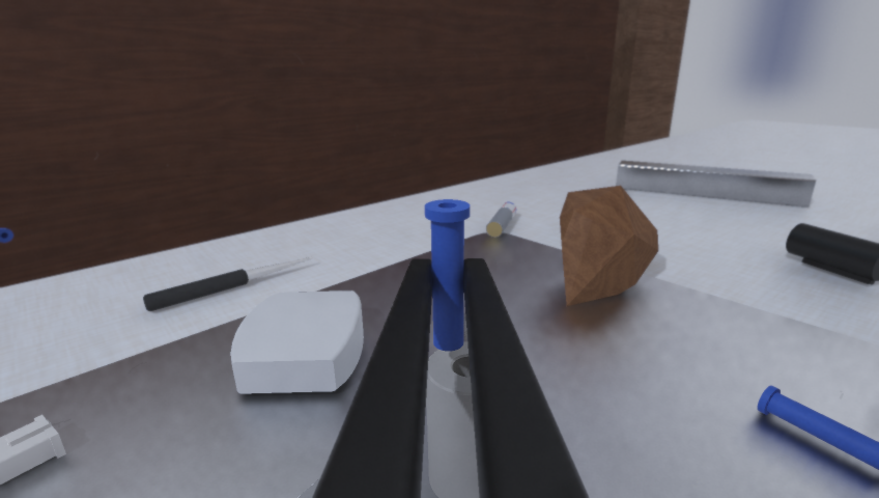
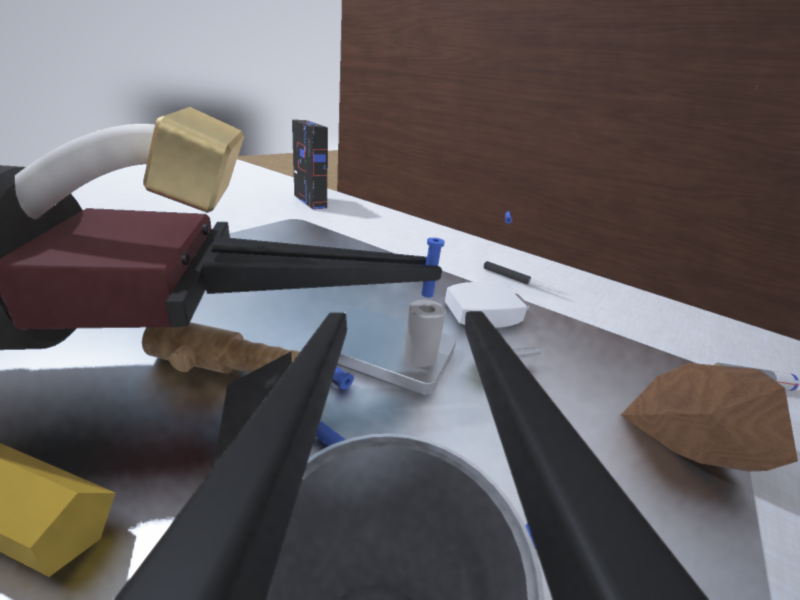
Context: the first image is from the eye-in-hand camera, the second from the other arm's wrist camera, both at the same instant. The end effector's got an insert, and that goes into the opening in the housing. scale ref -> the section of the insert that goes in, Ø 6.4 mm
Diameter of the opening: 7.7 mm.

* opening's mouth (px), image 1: (470, 365)
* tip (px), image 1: (448, 342)
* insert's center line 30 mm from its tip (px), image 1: (447, 206)
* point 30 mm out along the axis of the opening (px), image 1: (471, 233)
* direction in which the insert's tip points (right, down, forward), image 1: [0.01, 0.93, 0.36]
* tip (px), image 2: (427, 294)
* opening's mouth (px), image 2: (427, 308)
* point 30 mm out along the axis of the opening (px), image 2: (436, 254)
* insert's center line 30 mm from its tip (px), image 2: (435, 240)
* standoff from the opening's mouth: 5.5 mm
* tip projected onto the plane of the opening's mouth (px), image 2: (425, 303)
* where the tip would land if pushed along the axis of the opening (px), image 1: (448, 364)
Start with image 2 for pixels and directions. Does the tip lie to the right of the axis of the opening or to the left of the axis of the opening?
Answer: left
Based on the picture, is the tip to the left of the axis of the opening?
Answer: yes
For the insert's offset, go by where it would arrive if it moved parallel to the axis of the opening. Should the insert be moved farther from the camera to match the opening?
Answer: No
